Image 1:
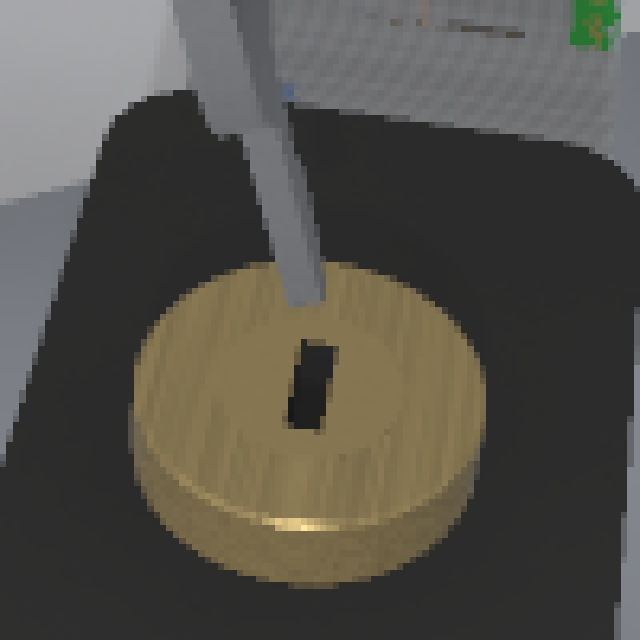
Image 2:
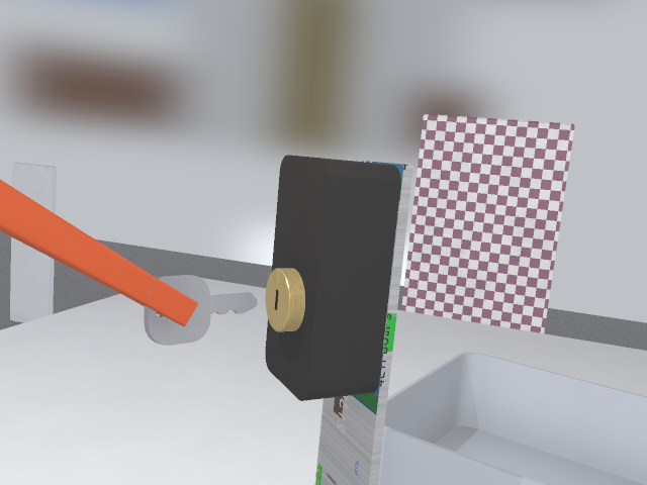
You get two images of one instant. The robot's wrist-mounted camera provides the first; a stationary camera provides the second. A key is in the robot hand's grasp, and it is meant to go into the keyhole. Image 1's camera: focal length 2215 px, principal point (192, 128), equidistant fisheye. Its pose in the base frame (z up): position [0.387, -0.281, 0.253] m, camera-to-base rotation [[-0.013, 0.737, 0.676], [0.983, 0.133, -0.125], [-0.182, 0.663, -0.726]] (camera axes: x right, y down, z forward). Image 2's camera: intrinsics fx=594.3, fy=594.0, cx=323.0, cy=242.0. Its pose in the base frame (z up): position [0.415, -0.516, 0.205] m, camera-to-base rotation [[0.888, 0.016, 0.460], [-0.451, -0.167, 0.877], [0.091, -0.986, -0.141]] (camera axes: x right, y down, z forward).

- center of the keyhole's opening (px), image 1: (311, 385)
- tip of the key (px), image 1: (310, 292)
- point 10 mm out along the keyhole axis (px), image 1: (319, 295)
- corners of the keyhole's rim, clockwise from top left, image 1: (301, 340), (338, 345), (321, 432), (283, 426)
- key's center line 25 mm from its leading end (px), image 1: (240, 27)
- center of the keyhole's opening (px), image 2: (276, 299)
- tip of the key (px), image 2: (255, 302)
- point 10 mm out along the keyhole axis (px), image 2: (254, 300)
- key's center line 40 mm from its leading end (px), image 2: (166, 310)
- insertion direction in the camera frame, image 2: [0.89, 0.02, 0.45]
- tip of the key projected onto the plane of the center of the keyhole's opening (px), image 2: (277, 301)
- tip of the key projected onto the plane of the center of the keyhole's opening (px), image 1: (302, 378)

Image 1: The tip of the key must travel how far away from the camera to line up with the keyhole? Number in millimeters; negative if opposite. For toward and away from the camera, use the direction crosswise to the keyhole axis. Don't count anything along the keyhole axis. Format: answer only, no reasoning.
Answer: -0.6

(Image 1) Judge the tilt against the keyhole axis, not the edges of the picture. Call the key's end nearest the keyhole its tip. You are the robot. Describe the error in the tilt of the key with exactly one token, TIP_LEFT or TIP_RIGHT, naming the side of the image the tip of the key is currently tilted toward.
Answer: TIP_RIGHT

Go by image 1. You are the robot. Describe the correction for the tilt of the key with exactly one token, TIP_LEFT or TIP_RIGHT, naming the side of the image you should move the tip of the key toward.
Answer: TIP_LEFT

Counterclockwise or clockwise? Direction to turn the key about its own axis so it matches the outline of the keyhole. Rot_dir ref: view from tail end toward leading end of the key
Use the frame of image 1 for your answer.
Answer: clockwise

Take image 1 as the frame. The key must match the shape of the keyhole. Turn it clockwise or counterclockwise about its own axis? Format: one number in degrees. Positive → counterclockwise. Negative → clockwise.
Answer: -11
